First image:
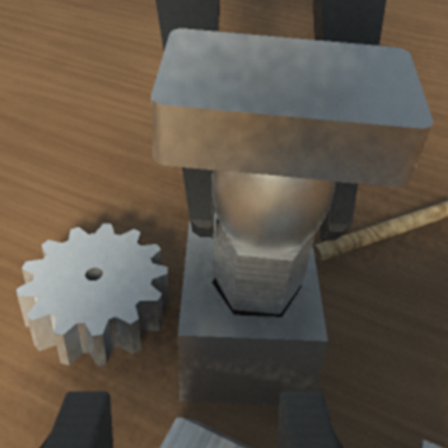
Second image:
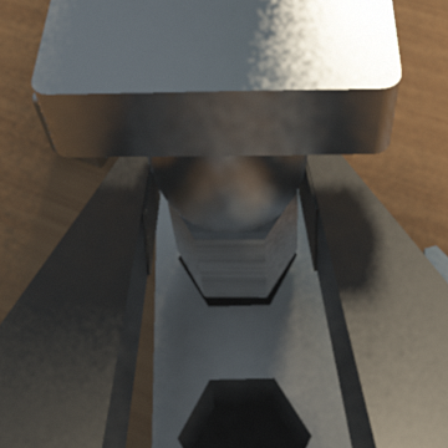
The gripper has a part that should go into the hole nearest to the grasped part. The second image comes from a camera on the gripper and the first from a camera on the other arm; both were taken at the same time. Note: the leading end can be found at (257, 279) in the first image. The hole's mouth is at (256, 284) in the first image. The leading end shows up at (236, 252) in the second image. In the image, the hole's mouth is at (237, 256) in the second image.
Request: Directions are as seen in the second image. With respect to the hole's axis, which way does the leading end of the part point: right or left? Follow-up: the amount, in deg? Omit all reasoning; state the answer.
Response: right, 1°
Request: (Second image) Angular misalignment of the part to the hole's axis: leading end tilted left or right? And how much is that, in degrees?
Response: right, 1°
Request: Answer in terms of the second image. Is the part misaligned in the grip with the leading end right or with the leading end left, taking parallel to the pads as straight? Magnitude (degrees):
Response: right, 2°
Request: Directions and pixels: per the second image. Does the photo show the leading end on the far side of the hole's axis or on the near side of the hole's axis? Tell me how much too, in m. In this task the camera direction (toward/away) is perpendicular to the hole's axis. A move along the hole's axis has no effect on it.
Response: far side, 0.0001 m
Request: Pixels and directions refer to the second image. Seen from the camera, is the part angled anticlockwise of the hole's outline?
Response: No
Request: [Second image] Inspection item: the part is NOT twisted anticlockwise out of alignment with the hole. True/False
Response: True
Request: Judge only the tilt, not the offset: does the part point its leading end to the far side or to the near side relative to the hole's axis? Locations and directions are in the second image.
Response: near side
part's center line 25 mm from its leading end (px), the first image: (265, 226)
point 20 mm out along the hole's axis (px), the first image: (261, 238)
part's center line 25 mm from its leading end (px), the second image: (231, 193)
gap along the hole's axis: 0.0023 m
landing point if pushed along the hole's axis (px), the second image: (237, 256)
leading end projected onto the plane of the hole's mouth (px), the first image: (256, 284)
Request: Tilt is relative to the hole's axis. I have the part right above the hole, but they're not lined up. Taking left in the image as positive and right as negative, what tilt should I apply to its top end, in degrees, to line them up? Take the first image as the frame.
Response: 2°
